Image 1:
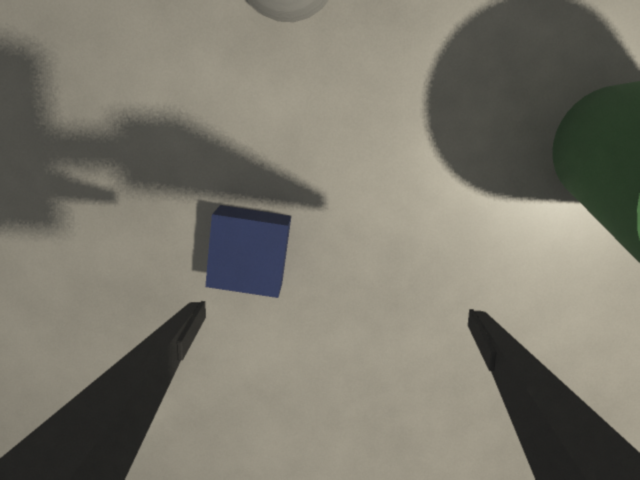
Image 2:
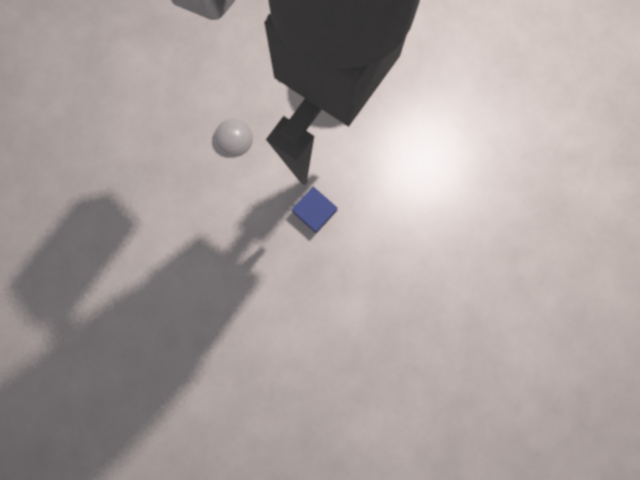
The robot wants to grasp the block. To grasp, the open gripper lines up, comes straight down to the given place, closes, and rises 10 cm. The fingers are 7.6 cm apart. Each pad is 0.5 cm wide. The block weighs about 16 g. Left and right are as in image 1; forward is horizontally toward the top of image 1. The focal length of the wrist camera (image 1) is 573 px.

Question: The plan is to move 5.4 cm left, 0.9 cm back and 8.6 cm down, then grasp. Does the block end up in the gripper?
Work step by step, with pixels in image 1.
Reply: Open fingertips: (130, 245) and (301, 250)
Their height above the table: 0.5 cm
Way in: clear.
The fingers overlap it by 1.1 cm from their tips.
Width at the pads: 3.1 cm
Once gripped, the pads press on it head-on.
Weight: about 16 g
Center of mass: (248, 250), 0.0 cm horizontally from the middle of where it's gripped
The pads can hold that.
Answer: Yes.

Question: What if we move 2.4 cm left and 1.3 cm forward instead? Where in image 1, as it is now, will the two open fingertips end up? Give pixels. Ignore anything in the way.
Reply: (121, 265) and (387, 273)

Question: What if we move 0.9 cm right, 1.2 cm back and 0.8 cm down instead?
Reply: (242, 333) and (489, 341)

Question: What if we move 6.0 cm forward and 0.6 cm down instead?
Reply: (198, 94) and (480, 100)

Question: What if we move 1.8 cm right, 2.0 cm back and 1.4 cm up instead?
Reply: (261, 398) and (538, 408)
